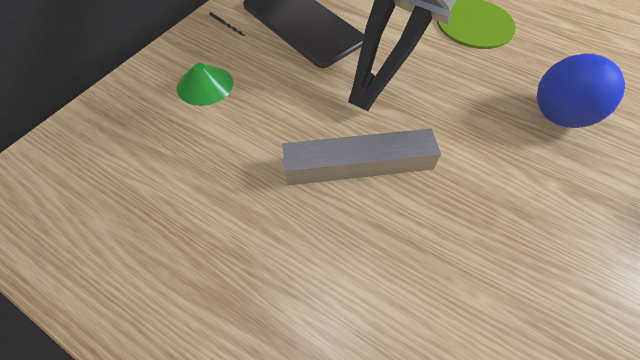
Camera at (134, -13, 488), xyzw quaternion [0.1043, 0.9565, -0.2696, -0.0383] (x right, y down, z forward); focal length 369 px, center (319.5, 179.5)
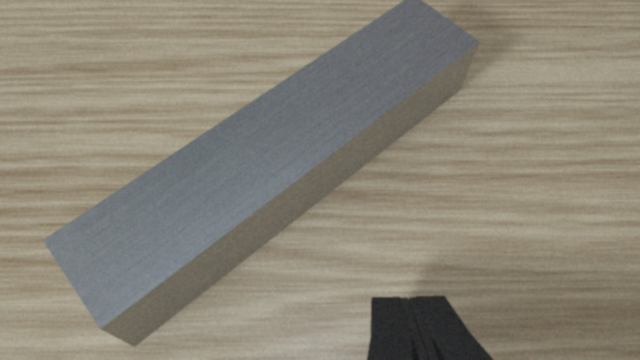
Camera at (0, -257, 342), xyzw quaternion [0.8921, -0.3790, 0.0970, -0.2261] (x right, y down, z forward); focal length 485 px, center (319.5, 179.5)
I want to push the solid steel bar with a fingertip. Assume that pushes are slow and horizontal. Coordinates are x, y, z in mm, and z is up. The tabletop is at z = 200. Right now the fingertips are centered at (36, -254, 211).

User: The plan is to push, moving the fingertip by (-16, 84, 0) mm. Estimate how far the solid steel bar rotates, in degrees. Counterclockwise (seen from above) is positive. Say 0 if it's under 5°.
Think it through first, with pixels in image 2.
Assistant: The push goes from (406, 324) to (164, 169).
In image 2, it goes mostly left.
The center of mass is at (289, 151).
The push's line passes below the center of mass.
Pushing left, below the center of mass, turns it clockwise.
Answer: -33
